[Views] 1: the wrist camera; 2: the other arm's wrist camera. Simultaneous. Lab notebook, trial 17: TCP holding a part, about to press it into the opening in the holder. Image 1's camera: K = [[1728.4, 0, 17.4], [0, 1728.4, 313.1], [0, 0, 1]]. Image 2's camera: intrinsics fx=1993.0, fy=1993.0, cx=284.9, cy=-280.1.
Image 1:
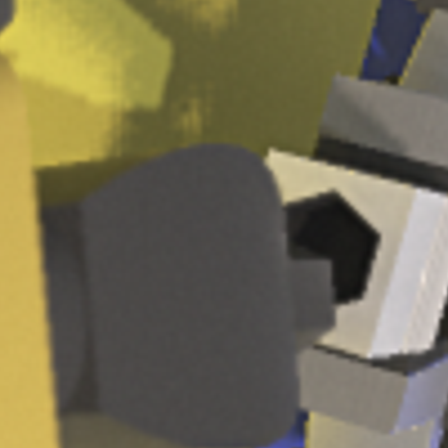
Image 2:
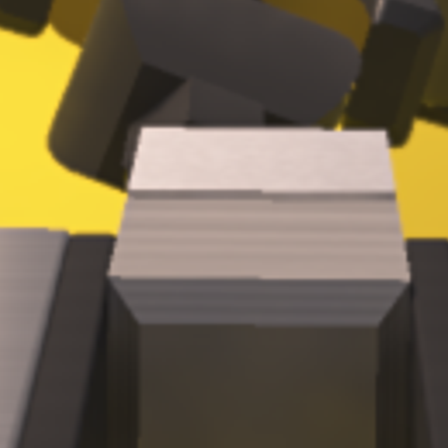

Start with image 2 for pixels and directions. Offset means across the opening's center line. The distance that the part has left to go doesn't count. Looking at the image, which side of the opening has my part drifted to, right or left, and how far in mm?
Left, 4 mm
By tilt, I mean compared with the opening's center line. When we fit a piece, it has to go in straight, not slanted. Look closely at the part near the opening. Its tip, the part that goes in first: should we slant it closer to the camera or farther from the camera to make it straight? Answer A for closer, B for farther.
B
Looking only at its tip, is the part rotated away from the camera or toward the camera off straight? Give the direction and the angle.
Toward the camera, 2°
